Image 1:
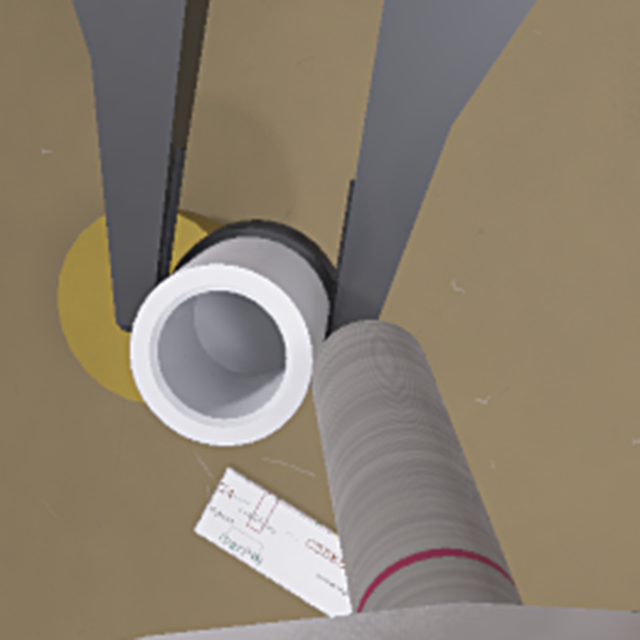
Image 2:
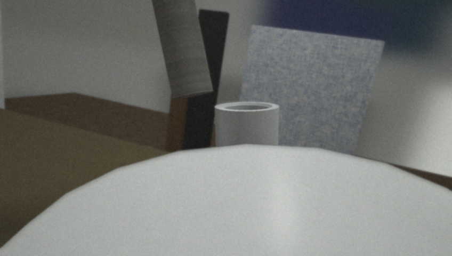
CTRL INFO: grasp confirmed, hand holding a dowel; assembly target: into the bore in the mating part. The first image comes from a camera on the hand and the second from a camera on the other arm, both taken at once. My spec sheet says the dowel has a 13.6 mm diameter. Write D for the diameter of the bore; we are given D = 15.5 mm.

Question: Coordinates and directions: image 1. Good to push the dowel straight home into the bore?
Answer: No. Swing the dowel's back end 9° left and 9° up in the image, pivoting on its leading end. Shift the dowel 17.9 mm left and 1.2 mm up in the image. Then push it straight in.

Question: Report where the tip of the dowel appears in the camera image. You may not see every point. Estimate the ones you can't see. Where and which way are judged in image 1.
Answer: [370, 376]

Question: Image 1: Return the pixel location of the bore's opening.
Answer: [221, 357]

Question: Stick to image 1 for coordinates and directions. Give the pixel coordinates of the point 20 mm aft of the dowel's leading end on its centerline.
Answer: [391, 450]

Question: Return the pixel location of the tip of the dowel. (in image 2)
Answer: [193, 95]

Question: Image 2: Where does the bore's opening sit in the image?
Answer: [246, 106]

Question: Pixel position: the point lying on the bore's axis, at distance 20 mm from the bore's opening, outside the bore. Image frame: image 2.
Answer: [246, 44]

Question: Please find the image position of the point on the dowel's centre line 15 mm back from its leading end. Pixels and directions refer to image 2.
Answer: [183, 50]

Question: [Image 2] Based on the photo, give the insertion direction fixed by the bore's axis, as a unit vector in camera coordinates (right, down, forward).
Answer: [0.02, 0.97, 0.22]

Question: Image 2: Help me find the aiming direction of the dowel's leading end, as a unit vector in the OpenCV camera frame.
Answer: [0.19, 0.98, 0.08]

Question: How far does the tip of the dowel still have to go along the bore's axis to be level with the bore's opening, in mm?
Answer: 4.1 mm

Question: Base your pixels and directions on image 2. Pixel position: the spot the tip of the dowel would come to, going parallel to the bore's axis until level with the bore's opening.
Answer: [193, 107]

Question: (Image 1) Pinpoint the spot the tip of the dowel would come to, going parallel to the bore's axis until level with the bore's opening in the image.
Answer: [372, 368]

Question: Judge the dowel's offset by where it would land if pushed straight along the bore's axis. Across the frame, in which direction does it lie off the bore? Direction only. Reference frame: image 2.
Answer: left

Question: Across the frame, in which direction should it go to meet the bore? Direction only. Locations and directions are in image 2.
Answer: right
